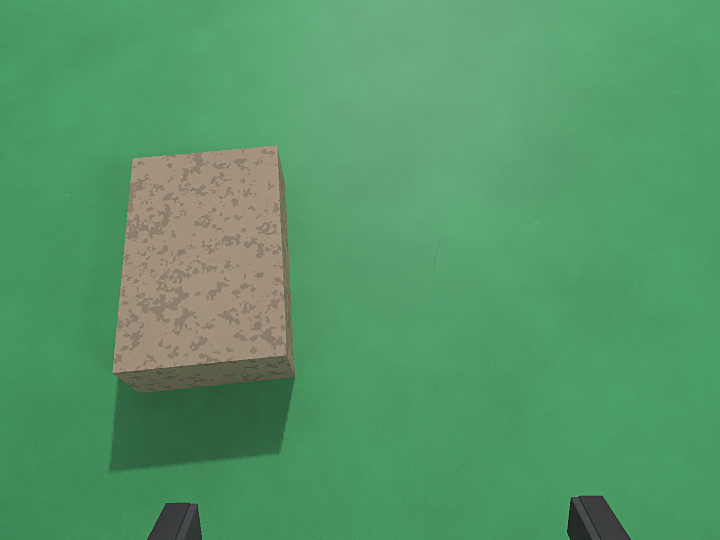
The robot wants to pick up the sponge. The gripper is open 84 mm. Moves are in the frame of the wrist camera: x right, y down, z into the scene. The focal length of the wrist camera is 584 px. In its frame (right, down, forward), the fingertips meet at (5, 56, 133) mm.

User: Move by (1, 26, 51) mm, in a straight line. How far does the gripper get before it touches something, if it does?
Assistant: All the way

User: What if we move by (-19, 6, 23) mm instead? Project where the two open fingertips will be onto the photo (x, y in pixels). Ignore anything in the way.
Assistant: (153, 507) and (466, 502)

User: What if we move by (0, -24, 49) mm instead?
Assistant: (243, 377) and (512, 372)

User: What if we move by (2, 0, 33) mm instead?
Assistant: (238, 471) and (533, 466)

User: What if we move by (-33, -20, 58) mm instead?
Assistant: (149, 383) and (405, 378)

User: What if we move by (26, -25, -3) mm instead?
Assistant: (315, 416) and (690, 409)
